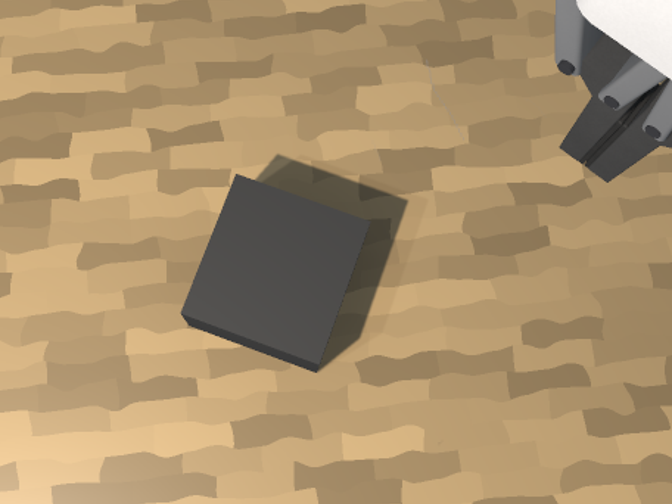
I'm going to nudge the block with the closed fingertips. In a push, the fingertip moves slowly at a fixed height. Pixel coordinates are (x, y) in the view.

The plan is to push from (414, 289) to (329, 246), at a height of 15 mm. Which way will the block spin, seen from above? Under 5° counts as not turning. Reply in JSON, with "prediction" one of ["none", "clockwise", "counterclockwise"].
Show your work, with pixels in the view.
In the view, it goes mostly left.
The center of mass is at (277, 275).
The push's line passes above the center of mass.
Pushing left, above the center of mass, turns it counterclockwise.
Answer: {"prediction": "counterclockwise"}
